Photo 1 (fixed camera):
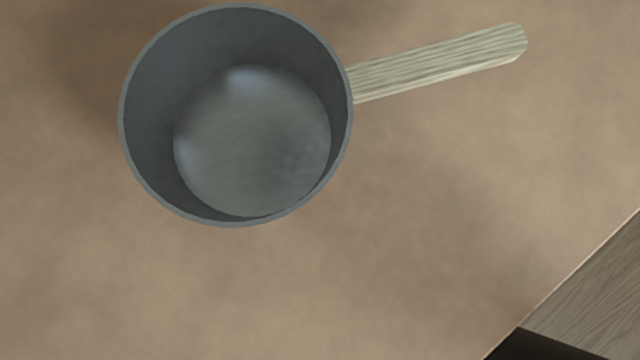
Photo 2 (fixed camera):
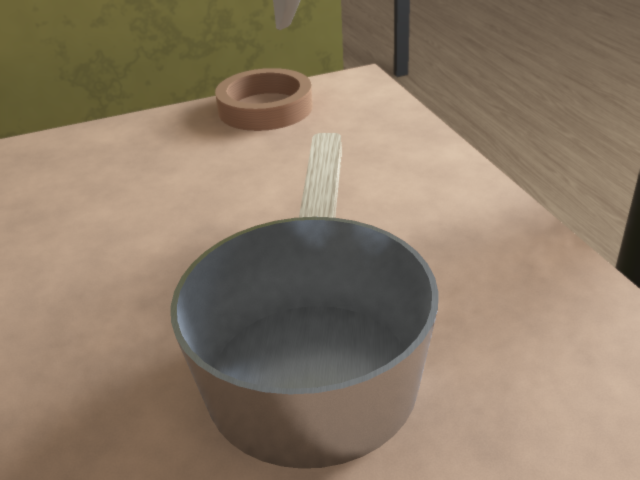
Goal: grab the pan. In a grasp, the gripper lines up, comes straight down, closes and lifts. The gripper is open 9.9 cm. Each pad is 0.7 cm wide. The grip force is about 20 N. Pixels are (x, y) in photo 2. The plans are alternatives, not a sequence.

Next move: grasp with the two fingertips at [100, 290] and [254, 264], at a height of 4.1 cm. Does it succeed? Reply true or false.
false

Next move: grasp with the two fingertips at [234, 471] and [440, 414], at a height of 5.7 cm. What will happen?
The fingers miss it, and close on air.
